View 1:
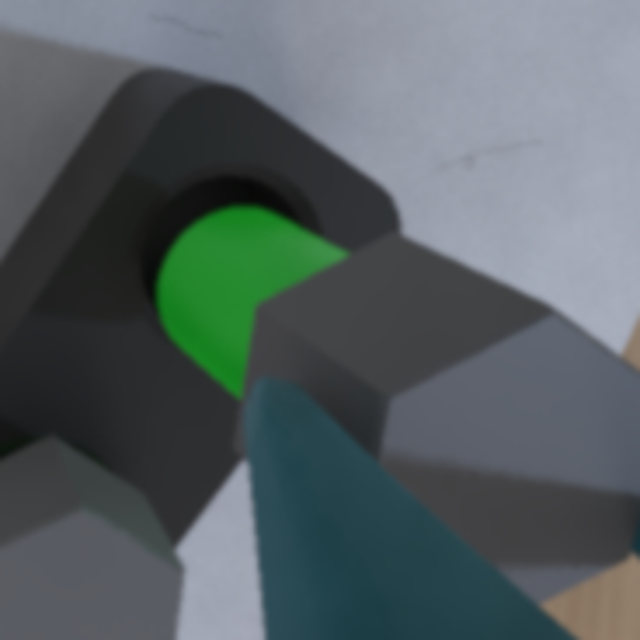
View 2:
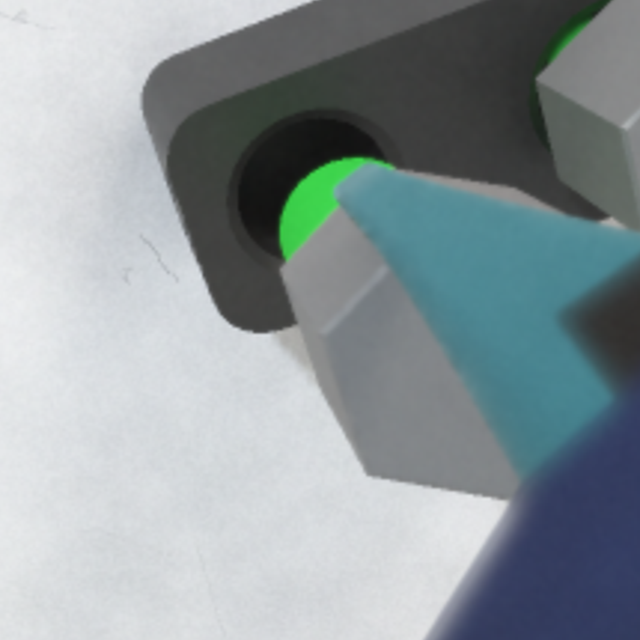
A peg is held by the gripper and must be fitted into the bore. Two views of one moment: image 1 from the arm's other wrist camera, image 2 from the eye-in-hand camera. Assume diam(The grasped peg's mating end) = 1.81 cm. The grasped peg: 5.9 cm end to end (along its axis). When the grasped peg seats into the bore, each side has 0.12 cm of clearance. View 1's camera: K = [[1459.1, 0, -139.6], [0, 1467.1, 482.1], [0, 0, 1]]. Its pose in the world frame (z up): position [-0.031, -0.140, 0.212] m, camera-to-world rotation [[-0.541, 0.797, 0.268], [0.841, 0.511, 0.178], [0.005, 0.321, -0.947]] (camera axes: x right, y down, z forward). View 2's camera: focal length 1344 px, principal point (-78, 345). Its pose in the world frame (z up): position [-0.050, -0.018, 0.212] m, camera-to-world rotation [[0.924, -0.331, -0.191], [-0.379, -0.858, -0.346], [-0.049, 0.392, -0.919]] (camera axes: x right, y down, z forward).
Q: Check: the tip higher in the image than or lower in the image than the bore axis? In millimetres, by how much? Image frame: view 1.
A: Lower, 0.6 mm
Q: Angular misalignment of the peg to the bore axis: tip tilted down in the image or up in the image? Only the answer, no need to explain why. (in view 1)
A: Up
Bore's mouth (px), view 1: (226, 262)
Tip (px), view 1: (234, 286)
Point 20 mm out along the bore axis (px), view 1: (271, 295)
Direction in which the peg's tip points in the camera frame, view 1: [-0.13, -0.38, 0.92]
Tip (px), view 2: (353, 229)
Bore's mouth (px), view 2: (316, 196)
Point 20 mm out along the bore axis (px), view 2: (352, 244)
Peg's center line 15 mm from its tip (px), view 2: (377, 254)
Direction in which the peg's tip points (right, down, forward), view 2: [0.12, -0.27, 0.96]
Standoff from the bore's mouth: 12.1 mm
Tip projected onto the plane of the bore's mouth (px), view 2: (331, 201)
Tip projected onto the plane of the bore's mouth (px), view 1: (209, 267)
